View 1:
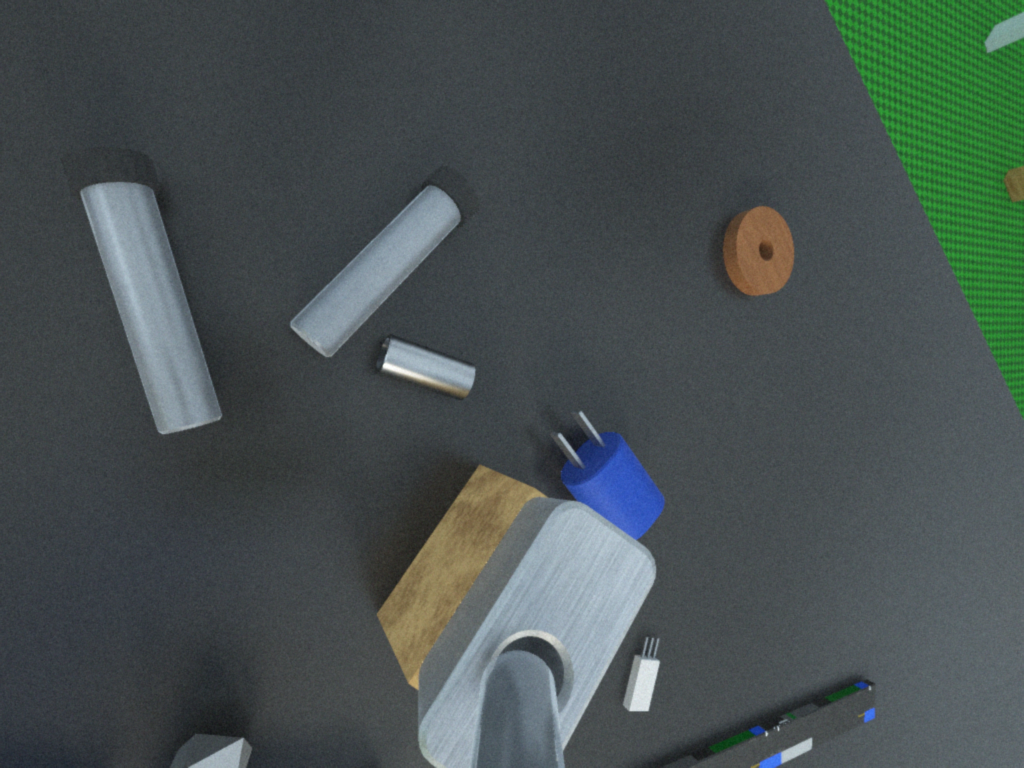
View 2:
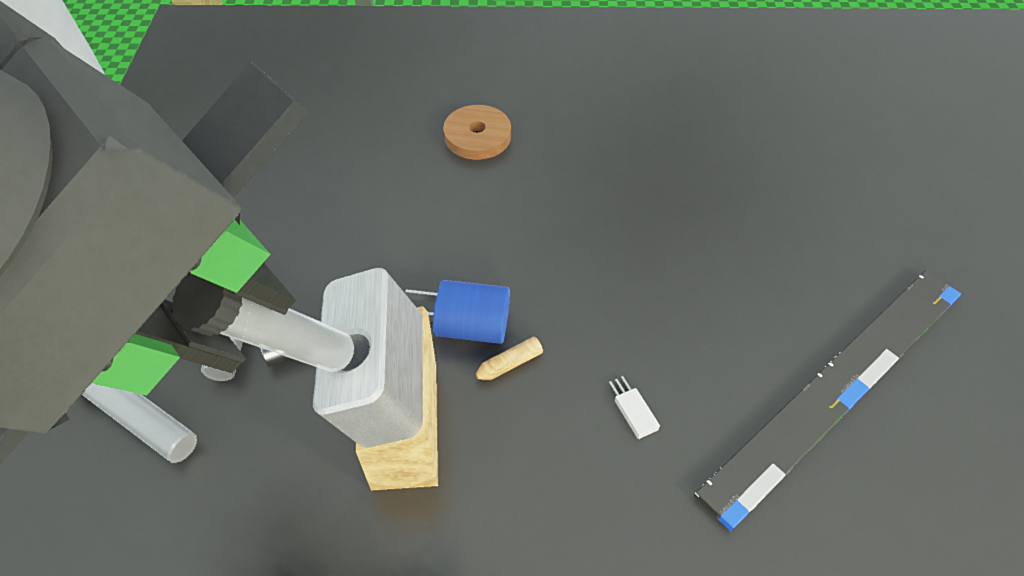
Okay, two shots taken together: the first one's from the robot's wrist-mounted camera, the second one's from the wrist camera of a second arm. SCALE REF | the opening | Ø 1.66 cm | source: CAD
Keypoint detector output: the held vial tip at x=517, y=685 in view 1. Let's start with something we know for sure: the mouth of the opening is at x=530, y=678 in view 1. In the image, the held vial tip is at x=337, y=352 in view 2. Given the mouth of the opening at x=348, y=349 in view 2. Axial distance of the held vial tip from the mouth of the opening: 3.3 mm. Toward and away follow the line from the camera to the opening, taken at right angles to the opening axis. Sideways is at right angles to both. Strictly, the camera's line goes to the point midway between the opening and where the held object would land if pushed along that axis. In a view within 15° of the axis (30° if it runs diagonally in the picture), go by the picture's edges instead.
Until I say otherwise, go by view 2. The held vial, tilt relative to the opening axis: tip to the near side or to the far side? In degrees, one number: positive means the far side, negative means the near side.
9
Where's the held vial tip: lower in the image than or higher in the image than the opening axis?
lower
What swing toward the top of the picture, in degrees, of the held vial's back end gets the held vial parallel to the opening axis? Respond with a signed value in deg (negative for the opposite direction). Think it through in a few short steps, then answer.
Tip at x=337, y=352
50 mm back along its center line: x=251, y=318
If it were straight, that would be at x=261, y=282
The difference has a component of 32.9 px toward the bottom of the picture
At about 3.09 px/mm, that's 32.9 / 3.09 = 10.6 mm
Its back end leans asin(10.6 / 50) = 12° that way, so its tip points toward the top of the picture
Answer: 12
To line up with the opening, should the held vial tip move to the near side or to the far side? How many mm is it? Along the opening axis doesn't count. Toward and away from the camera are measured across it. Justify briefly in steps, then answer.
View 2: tip at x=337, y=352, opening at x=348, y=349
View 1: tip at x=517, y=685, opening at x=530, y=678
Let g be the gap along the axis, d the offset away from view 2's camera, and s the offset downward in view 2
s ≈ 3.5 mm
In view 2 it looks 2.5 mm out along the axis: 0.69 g + 0.73 d - 0.01 s = 2.5
In view 1 it looks -0.4 mm out along the axis: 0.39 g - 0.84 d - 0.38 s = -0.4
Solving: g = 3.2 mm, d = 0.4 mm
Answer: near side, 0.4 mm
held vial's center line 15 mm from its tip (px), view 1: x=517, y=733
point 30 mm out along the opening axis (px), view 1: x=570, y=748
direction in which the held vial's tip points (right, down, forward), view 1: [0.02, 0.01, 1.00]
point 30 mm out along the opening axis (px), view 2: x=307, y=310
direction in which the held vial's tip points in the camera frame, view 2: [0.36, 0.30, 0.88]
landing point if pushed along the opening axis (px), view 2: x=341, y=356
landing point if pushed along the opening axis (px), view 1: x=514, y=679
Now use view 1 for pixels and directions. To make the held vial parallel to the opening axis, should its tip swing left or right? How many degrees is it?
left, 15 degrees
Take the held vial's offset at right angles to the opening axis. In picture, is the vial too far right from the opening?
No
